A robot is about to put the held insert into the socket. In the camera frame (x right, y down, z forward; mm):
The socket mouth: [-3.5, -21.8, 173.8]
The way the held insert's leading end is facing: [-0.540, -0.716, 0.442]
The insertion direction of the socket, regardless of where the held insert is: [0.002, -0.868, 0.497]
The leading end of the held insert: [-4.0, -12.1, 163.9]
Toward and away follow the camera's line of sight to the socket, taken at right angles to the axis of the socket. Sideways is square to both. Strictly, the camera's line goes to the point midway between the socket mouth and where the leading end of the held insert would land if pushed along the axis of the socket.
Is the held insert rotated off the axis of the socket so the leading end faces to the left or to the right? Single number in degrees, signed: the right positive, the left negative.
-33
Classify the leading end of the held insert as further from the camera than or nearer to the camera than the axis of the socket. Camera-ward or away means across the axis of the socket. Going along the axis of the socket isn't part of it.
nearer
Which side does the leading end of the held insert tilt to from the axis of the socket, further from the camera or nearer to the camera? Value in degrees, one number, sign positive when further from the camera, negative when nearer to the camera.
+3
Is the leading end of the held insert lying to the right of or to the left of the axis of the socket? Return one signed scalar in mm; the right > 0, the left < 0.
-0.6
